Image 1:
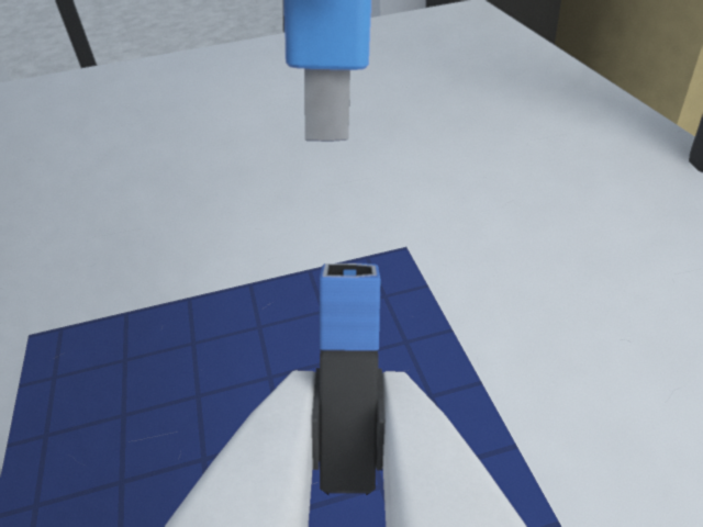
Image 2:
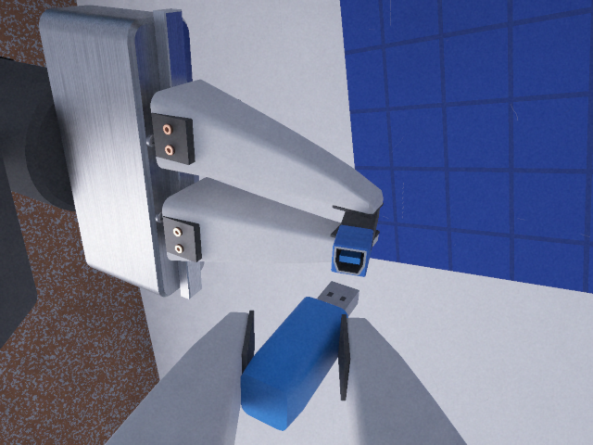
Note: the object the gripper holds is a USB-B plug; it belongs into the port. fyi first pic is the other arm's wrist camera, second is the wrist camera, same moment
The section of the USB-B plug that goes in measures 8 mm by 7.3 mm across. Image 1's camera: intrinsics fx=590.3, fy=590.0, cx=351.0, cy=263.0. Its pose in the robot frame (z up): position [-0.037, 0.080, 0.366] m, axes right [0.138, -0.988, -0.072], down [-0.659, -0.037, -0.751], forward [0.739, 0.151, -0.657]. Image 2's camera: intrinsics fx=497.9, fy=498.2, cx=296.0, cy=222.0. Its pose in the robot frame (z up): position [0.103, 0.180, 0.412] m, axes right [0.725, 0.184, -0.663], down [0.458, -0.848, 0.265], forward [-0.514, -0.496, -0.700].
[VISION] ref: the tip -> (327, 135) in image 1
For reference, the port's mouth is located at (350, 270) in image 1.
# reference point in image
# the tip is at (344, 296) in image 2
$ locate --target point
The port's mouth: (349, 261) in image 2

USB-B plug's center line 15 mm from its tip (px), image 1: (328, 43)
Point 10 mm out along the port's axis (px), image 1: (350, 214)
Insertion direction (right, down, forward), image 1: [-0.01, 0.97, 0.23]
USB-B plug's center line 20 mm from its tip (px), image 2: (310, 341)
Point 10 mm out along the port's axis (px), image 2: (344, 279)
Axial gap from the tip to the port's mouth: 24 mm
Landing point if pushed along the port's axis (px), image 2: (356, 251)
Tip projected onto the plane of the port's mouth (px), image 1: (327, 267)
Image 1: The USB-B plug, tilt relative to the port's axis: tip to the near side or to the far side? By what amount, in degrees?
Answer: 15 degrees to the far side
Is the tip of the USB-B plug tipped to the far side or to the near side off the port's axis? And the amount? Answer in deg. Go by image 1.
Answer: 15 degrees to the far side
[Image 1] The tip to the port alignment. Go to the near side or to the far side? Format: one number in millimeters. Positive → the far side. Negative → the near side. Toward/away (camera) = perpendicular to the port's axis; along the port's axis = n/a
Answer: -2
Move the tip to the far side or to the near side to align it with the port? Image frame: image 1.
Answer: Near side
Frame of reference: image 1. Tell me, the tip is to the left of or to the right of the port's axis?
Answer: Left
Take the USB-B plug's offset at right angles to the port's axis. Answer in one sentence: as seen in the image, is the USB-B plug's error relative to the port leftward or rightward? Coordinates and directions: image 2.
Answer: Its error is rightward.
